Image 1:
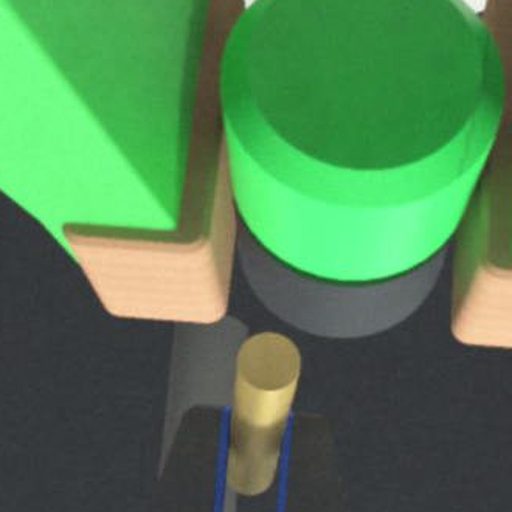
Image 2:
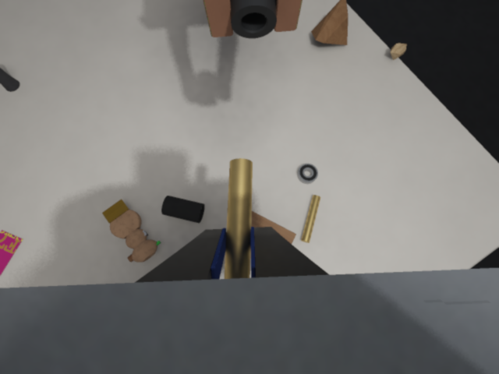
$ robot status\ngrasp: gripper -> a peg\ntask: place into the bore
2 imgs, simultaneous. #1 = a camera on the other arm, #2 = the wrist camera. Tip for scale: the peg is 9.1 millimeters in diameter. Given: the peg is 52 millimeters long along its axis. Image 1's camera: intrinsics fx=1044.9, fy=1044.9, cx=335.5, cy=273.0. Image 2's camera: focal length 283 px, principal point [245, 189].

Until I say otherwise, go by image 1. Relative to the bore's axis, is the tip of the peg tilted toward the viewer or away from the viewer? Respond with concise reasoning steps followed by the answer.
Tip at [269, 361]
50 mm back along its center line: [250, 467]
If it were straight, that would be at [272, 431]
The difference has a component of 37.5 px toward the viewer
At about 5.33 px/mm, that's 37.5 / 5.33 = 7.0 mm
Its tail end leans asin(7.0 / 50) = 8° that way, so its tip points away from the viewer
Answer: Away
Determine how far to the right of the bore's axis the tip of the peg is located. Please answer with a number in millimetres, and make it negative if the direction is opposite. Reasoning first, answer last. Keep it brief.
Tip at [269, 361], bore at [341, 239]
Gap along the axis ≈ 57.5 mm
Pushed straight in, it lands at [260, 196]
Its miss has a component of 82.7 px to the left
Scale that way ≈ 10.92 px/mm
Offset = 82.7 / 10.92 = 7.6 mm
Answer: -7.6
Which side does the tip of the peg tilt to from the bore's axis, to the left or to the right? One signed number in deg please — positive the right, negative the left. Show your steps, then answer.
Tip at [269, 361]
50 mm back along its center line: [250, 467]
If it were straight, that would be at [272, 431]
The difference has a component of 20.5 px to the left
At about 5.35 px/mm, that's 20.5 / 5.35 = 3.8 mm
Its tail end leans asin(3.8 / 50) = 4° that way, so its tip points to the right
Answer: 4
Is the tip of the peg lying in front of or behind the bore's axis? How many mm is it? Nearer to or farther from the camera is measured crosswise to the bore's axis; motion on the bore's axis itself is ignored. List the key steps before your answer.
Image 1: tip at [269, 361], bore at [341, 239]
Image 2: tip at [241, 162], bore at [253, 23]
Let g be the gap along the axis, d the offset away from image 1's camera, and s the offset to the right in image 1
s ≈ -7.6 mm
In image 1 it looks 18.8 mm out along the axis: 0.38 g - 0.92 d - 0.1 s = 18.8
In image 2 it looks 47.0 mm out along the axis: 0.78 g + 0.62 d + 0.06 s = 47.0
Solving: g = 57.5 mm, d = 4.2 mm
Answer: 4.2 mm behind
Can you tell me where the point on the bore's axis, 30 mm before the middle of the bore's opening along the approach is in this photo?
[328, 334]
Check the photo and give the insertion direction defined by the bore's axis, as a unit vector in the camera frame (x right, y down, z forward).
[0.05, -0.34, -0.94]
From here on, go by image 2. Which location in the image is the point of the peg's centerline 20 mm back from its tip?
[239, 212]
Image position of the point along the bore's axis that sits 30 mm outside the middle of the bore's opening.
[257, 91]
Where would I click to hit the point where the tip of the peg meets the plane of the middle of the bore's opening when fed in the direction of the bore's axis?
[235, 30]
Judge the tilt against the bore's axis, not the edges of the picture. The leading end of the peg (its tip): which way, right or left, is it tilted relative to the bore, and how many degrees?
Right, 4°
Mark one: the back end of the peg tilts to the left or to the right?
left
